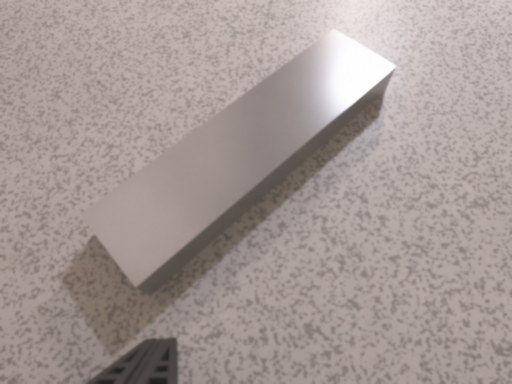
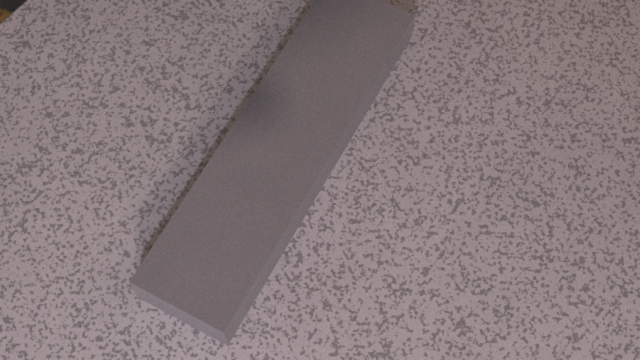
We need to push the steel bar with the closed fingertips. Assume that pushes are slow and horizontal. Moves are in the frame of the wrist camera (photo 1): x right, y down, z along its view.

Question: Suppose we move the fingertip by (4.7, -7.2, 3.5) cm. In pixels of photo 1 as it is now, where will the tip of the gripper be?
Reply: (280, 161)

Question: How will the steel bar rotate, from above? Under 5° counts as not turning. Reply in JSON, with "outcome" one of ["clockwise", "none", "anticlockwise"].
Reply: {"outcome": "none"}
